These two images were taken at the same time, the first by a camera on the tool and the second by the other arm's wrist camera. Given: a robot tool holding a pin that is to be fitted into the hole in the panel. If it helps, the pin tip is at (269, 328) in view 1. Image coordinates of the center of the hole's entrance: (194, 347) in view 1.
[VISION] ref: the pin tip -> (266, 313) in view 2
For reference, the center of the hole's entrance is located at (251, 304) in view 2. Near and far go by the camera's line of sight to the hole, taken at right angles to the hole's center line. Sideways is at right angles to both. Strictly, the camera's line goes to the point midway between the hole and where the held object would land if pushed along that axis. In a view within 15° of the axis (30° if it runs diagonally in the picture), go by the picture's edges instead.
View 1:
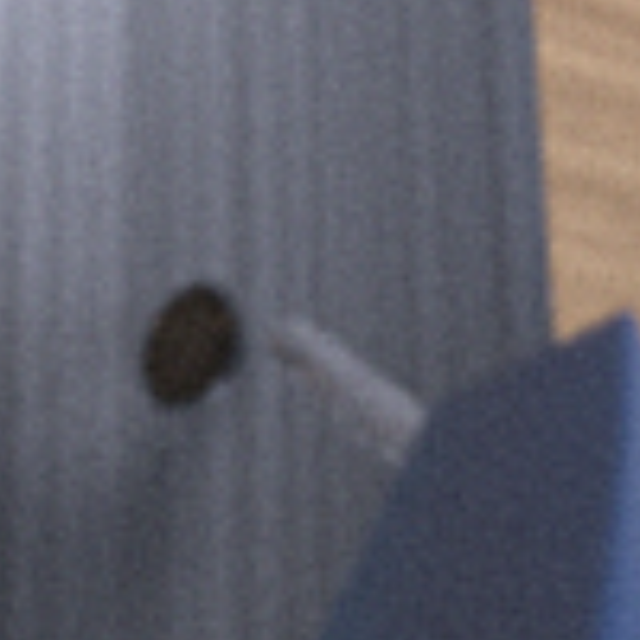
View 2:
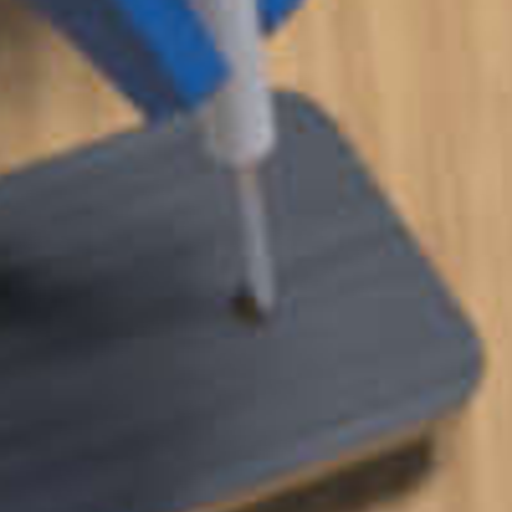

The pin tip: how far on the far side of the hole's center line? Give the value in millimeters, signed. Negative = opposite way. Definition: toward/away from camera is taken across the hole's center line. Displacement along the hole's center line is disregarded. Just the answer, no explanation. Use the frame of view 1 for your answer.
+3.0

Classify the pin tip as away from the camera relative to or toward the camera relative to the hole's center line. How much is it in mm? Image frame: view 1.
Away, 3.0 mm

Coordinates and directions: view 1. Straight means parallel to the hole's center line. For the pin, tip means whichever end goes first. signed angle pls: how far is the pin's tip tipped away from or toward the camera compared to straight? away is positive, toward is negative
+5°

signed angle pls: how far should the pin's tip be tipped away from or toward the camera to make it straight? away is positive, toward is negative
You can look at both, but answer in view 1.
-5°

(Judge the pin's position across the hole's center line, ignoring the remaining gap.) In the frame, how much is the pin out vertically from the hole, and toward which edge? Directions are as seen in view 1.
1.5 mm, toward the top edge

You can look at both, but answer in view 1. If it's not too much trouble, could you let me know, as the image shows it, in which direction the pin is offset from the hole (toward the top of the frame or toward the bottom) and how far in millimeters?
Toward the top of the frame, 1.5 mm

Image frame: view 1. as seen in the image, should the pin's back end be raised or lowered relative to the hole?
it should be raised.

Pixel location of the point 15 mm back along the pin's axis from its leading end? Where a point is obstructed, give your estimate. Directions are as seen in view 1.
(380, 413)

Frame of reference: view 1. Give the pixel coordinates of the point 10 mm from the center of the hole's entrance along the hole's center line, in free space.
(286, 368)

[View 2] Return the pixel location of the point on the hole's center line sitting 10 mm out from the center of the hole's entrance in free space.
(256, 248)

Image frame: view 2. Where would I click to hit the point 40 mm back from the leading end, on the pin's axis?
(226, 51)

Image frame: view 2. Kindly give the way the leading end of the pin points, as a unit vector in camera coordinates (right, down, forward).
[0.17, 0.54, 0.83]

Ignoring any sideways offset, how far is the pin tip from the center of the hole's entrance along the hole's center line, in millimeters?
2.0 mm

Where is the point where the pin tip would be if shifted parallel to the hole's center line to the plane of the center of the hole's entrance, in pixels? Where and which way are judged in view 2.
(265, 324)

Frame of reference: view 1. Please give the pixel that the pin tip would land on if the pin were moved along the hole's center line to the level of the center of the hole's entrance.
(252, 324)

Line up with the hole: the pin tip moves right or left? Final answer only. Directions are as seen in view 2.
Left

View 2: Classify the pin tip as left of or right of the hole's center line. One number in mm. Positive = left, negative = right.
-1.8

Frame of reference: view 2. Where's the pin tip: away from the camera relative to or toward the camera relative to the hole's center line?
Toward
